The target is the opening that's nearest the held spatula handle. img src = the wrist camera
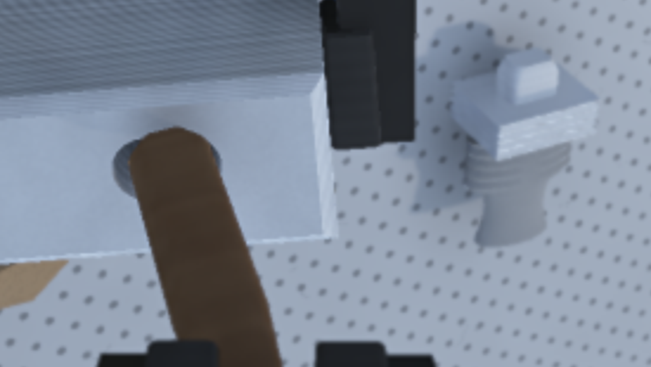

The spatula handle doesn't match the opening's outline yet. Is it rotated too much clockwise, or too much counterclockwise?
It's rotated too much counterclockwise.
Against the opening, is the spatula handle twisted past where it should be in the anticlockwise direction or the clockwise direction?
anticlockwise
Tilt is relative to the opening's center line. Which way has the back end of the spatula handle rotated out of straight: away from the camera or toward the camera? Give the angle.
Toward the camera, 5°
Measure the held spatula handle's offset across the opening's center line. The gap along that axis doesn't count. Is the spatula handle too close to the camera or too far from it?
Too close
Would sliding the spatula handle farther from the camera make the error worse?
No
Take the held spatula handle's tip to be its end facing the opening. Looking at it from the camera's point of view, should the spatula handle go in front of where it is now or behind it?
behind
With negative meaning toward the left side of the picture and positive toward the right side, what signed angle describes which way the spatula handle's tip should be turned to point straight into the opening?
+11°
